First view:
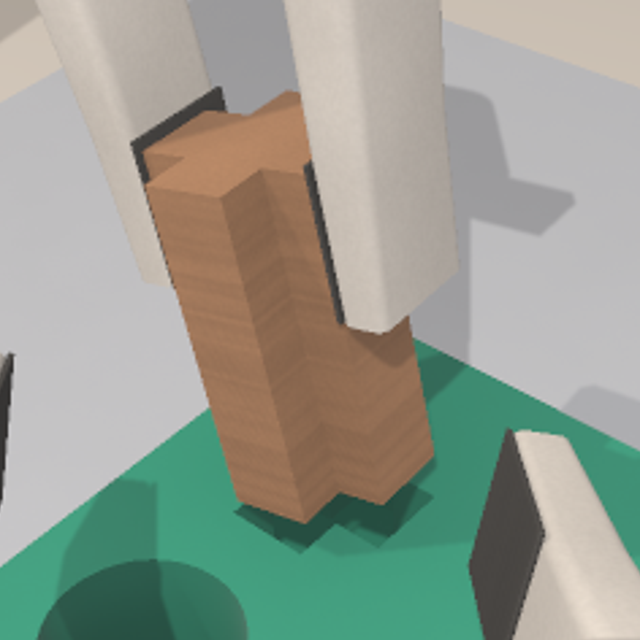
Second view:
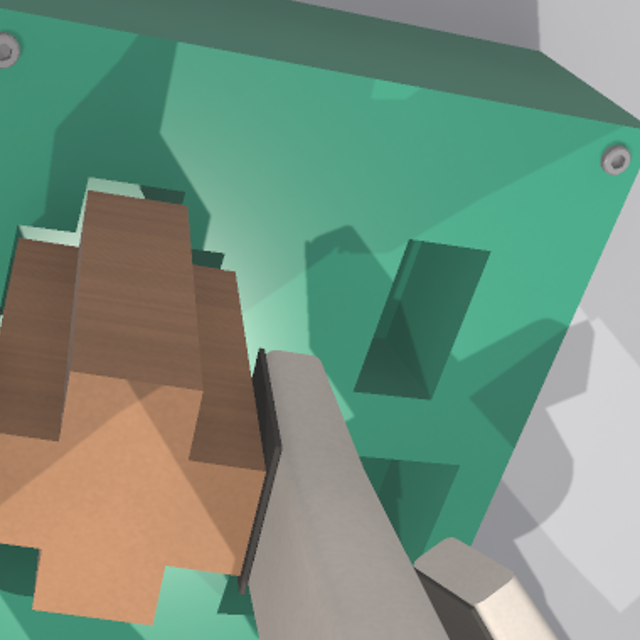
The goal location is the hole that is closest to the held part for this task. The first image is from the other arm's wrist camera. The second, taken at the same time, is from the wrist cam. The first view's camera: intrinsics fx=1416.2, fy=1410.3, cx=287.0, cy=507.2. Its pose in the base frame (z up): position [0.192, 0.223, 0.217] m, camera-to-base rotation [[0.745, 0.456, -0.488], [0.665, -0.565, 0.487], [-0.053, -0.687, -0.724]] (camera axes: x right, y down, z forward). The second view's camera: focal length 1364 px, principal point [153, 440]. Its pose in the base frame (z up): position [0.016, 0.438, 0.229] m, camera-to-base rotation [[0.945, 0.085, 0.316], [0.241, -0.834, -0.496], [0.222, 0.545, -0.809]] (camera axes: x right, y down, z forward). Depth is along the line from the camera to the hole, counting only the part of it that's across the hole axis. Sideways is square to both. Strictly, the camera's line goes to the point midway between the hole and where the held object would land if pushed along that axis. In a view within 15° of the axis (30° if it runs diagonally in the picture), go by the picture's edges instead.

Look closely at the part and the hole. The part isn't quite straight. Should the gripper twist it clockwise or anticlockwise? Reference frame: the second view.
clockwise

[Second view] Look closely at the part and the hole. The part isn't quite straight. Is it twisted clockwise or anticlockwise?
anticlockwise

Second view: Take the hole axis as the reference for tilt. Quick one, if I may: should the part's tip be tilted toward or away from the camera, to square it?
Toward

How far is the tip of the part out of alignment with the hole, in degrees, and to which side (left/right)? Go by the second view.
10 degrees, right

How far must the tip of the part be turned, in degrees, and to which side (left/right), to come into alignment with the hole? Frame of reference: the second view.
10 degrees, left

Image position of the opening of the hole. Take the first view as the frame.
[331, 478]

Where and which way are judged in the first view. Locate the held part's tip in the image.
[330, 456]

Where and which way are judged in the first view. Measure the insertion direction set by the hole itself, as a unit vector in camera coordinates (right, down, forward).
[0.05, 0.69, 0.72]

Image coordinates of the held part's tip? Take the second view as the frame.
[120, 299]

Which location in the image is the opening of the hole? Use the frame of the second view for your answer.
[112, 283]

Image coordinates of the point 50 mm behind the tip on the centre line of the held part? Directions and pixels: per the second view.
[114, 468]

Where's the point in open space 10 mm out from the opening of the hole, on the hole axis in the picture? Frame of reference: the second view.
[125, 313]

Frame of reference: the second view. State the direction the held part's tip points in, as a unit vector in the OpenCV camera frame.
[-0.01, -0.50, 0.87]

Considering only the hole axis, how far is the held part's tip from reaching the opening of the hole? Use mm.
5.3 mm

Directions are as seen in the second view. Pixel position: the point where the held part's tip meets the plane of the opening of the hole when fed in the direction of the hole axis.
[113, 283]

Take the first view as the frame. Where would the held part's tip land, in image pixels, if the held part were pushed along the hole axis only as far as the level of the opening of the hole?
[331, 478]
